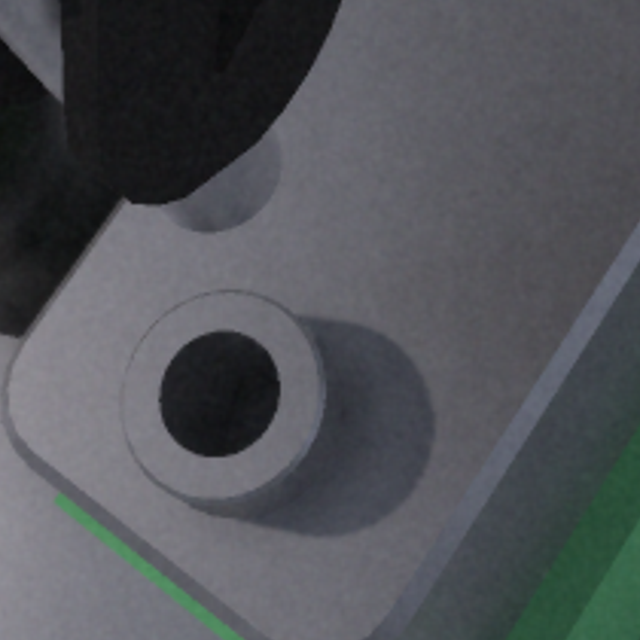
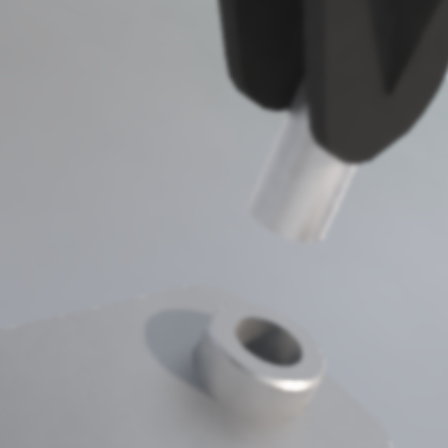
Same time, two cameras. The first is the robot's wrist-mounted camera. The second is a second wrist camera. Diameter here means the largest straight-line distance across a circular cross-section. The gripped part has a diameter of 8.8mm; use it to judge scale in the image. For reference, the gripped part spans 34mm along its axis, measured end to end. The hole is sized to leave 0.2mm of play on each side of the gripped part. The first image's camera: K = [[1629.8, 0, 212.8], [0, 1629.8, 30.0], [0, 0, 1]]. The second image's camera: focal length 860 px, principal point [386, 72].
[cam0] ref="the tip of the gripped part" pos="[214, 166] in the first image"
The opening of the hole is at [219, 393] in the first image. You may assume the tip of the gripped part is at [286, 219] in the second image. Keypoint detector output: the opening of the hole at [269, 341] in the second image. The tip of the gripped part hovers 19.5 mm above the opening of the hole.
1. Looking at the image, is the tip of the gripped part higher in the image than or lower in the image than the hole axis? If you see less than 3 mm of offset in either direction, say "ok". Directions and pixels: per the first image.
Higher

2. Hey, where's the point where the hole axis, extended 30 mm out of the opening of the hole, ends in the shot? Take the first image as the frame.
[48, 263]

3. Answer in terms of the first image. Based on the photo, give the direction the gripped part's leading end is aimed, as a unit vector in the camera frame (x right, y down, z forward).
[0.28, 0.43, 0.86]

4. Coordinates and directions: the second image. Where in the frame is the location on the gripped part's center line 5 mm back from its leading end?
[304, 179]

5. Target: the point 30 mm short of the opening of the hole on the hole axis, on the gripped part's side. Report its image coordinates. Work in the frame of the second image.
[378, 132]

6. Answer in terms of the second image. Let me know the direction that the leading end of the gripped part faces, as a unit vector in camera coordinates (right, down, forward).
[-0.41, 0.89, 0.20]

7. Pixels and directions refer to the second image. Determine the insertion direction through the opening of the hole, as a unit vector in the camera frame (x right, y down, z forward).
[-0.45, 0.87, 0.20]

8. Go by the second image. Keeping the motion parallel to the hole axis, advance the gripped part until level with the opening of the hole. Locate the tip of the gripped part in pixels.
[212, 365]

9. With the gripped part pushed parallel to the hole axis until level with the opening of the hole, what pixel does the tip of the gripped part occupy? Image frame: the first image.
[299, 262]
